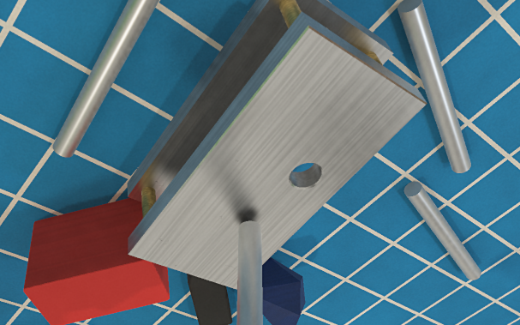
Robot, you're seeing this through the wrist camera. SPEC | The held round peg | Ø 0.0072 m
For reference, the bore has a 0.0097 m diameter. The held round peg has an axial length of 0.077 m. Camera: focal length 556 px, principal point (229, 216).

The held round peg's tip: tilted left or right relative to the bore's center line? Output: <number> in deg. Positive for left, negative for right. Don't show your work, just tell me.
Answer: -10

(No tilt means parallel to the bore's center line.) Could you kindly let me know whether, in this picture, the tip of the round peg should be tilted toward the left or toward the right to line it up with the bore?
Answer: The tip should be tilted toward the left.

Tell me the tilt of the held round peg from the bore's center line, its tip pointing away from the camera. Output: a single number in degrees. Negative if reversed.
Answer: -1

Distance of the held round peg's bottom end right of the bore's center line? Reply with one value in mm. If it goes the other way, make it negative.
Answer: -21

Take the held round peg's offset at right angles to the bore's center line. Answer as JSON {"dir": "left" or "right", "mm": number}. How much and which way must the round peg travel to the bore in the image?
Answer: {"dir": "right", "mm": 21}

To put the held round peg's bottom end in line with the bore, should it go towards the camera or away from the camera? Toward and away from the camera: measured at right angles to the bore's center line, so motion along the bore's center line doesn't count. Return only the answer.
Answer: Towards

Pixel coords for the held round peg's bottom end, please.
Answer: (249, 228)

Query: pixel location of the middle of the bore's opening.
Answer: (306, 176)

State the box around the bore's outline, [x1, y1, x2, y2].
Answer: [290, 163, 322, 188]

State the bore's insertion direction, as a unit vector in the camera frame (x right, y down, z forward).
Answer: [-0.13, -0.71, 0.70]

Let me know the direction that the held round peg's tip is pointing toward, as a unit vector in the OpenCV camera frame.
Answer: [0.03, -0.75, 0.66]

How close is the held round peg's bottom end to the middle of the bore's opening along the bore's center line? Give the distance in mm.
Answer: 3 mm

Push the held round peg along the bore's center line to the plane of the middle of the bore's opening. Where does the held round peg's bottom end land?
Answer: (248, 222)
